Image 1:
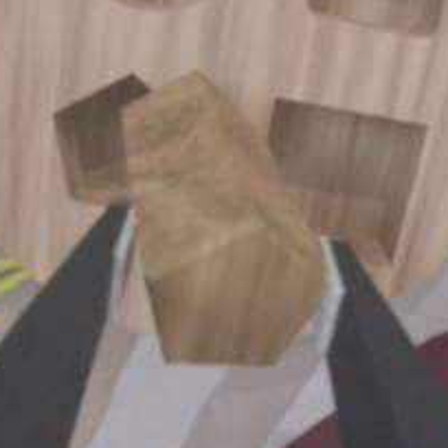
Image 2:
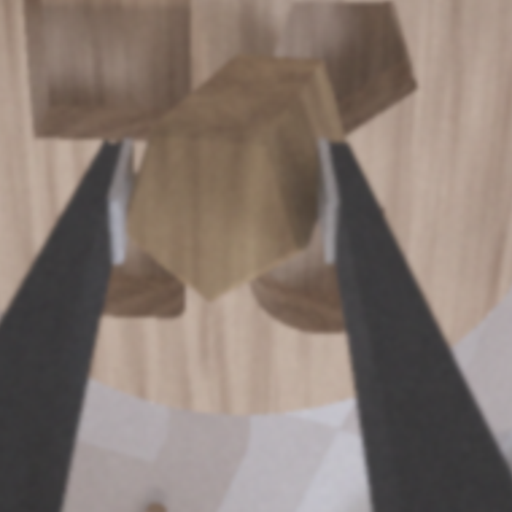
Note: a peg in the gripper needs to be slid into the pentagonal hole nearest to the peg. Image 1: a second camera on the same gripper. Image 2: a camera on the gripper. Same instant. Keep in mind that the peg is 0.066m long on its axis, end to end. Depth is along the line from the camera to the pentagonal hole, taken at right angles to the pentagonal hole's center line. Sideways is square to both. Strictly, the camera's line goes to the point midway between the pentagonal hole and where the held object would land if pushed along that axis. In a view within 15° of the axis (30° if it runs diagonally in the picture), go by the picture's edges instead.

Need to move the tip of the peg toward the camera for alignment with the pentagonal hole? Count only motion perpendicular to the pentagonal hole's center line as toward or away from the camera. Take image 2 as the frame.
yes
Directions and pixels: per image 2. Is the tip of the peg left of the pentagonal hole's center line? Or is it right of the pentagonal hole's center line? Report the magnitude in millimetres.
left, 17 mm
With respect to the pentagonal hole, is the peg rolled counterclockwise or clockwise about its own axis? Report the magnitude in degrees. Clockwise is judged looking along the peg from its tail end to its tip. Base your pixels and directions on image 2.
0.0°
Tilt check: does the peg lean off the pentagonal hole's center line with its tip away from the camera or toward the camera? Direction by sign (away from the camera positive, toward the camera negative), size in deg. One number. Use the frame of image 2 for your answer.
11.7
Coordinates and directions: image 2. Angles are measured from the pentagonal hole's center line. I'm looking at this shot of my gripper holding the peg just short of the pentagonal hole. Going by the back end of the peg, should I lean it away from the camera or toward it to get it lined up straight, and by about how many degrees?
Away from the camera, 11.7°
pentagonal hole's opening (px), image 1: (122, 149)
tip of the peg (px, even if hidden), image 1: (184, 133)
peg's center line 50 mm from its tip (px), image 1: (220, 252)
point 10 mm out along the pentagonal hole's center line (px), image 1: (116, 160)
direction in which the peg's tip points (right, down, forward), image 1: [-0.16, -0.49, 0.86]
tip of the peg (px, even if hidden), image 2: (278, 113)
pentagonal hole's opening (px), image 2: (341, 65)
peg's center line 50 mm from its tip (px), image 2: (230, 182)
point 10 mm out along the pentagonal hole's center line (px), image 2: (346, 81)
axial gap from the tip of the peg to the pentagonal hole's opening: 8 mm
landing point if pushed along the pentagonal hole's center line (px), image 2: (277, 100)
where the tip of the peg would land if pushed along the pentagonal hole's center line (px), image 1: (186, 125)
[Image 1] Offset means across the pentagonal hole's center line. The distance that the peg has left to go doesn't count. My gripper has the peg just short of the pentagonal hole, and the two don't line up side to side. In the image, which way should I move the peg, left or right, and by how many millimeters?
Left, 13 mm
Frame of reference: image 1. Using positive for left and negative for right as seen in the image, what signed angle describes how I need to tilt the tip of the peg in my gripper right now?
-13.9°
